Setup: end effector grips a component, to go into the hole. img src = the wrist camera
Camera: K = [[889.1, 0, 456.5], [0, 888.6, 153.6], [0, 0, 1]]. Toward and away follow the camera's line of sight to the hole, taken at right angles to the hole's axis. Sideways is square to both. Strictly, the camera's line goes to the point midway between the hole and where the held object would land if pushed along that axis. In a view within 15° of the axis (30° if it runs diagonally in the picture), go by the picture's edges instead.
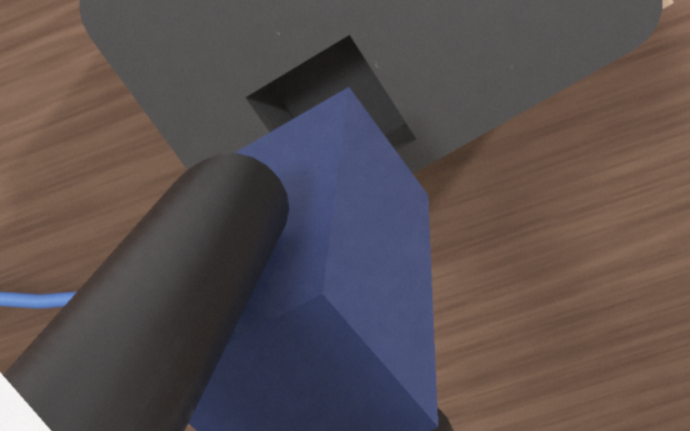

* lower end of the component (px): (329, 176)
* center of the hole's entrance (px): (331, 118)
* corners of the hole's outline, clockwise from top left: (245, 97), (349, 34), (416, 139), (314, 197)
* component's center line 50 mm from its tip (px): (298, 394)
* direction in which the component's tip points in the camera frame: [-0.05, -0.49, 0.87]
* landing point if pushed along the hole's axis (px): (350, 127)
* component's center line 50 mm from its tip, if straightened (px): (262, 330)
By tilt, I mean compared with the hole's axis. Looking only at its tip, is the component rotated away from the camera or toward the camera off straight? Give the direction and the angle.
Toward the camera, 7.7°
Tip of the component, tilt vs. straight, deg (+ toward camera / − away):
7.7°
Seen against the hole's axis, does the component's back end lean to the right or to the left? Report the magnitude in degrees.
right, 8.2°
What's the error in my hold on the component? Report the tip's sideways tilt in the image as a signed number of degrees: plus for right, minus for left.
-8.2°
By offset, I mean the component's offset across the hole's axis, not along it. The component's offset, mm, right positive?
4 mm
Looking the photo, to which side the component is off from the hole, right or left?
Right
